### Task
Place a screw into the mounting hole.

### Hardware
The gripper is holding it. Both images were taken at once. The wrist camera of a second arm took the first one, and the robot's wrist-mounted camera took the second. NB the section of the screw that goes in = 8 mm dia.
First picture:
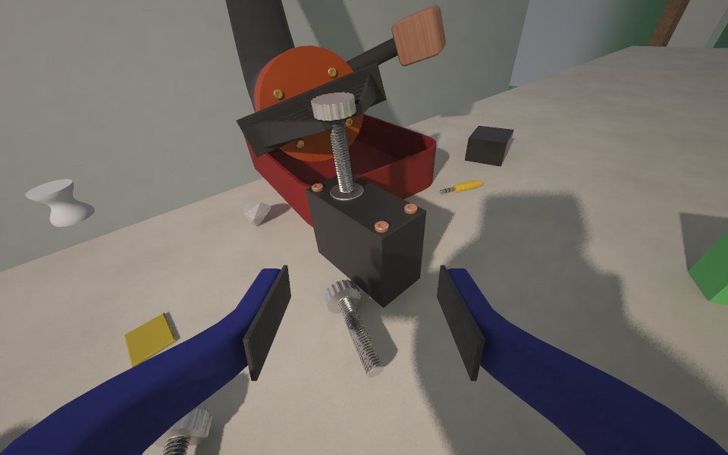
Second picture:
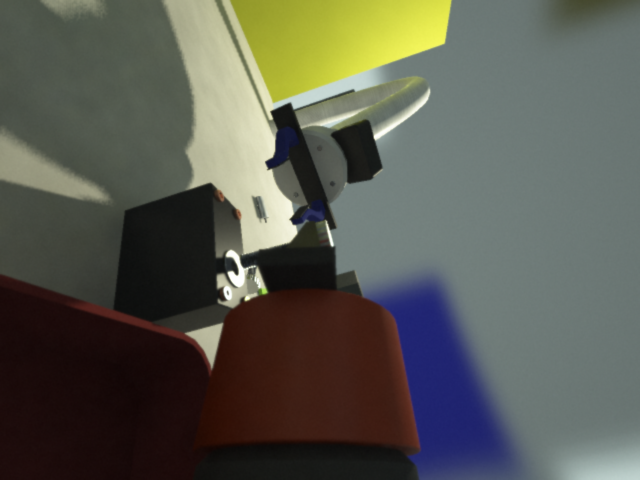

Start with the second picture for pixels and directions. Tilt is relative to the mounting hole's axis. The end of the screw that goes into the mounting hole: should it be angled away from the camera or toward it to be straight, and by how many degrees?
Away from the camera, 2°
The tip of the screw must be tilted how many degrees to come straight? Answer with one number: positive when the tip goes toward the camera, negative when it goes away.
-2°
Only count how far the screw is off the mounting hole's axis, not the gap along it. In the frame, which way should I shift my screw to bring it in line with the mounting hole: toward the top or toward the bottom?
bottom
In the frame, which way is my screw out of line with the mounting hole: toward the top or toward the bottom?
top
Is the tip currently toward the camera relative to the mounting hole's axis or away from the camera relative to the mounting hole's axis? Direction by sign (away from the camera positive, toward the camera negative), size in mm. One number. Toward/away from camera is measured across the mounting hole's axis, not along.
+3.7
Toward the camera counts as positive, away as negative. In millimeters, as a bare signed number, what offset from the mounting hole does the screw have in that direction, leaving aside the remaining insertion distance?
-3.7
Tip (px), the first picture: (346, 189)
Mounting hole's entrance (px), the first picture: (346, 190)
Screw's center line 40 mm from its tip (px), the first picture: (334, 113)
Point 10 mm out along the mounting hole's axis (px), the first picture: (344, 174)
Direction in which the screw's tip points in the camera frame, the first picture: [0.10, 0.77, 0.63]
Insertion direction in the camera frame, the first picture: [0.06, 0.79, 0.61]
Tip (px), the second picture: (242, 262)
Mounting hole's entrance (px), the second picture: (235, 268)
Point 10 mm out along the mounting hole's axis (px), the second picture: (254, 262)
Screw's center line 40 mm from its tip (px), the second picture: (317, 242)
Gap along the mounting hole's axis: 2.8 mm
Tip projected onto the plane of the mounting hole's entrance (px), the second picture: (237, 263)
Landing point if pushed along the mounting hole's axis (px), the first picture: (347, 193)
